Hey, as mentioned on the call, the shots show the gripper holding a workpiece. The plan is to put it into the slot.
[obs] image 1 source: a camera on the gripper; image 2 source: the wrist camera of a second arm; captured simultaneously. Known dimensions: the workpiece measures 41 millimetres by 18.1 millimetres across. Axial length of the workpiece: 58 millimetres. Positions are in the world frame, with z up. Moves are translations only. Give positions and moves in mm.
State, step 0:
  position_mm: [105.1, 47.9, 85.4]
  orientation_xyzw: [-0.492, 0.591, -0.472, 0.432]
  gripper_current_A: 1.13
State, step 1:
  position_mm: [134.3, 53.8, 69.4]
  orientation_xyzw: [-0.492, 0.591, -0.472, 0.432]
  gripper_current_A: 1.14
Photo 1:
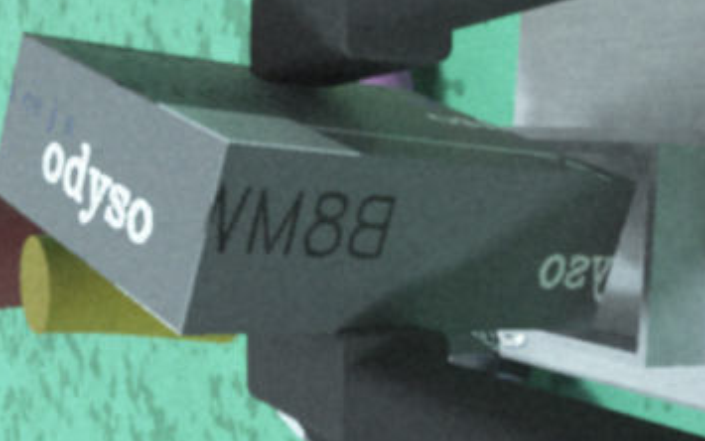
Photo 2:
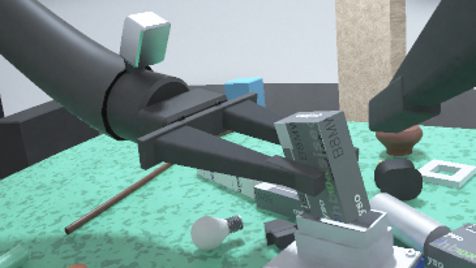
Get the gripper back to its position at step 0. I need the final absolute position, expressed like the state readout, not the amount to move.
[105.1, 47.9, 85.4]
